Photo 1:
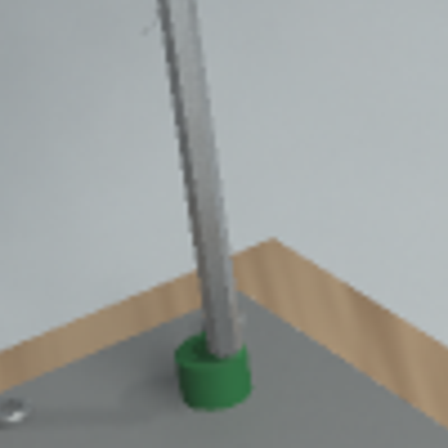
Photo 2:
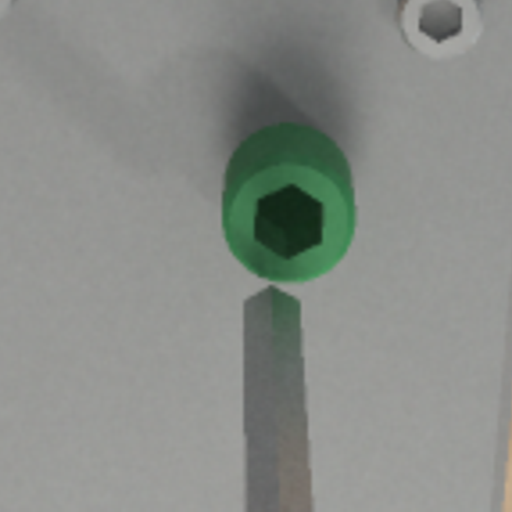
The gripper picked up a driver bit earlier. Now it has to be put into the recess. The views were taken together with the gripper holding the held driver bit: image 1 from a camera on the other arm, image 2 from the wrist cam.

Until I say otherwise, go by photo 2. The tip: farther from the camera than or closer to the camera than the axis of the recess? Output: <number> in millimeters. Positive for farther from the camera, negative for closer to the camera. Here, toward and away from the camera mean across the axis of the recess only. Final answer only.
4.0
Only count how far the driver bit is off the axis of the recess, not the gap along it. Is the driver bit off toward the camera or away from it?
away
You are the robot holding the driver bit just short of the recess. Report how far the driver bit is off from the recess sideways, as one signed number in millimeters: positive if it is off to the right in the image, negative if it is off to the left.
-0.9 mm
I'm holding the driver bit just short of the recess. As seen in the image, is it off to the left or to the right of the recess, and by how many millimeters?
To the left, 0.9 mm
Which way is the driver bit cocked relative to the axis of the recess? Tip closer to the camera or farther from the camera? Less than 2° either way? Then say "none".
none
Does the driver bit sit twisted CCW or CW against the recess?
It sits twisted 5° CCW.
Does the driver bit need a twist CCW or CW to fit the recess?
It needs a 5° twist CW.
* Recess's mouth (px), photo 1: [210, 347]
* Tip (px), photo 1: [226, 350]
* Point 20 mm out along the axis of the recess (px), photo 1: [180, 149]
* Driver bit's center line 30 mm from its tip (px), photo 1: [182, 40]
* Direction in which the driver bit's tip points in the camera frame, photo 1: [0.10, 0.88, 0.45]
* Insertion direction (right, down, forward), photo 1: [0.10, 0.88, 0.47]
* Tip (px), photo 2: [271, 314]
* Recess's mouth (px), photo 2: [289, 221]
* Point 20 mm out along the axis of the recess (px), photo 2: [293, 406]
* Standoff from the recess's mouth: 1.6 mm
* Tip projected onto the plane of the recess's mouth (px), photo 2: [271, 301]
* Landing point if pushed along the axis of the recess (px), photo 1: [228, 366]
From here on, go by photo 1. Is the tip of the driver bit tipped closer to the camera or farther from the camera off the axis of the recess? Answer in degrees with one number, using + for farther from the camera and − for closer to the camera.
-1
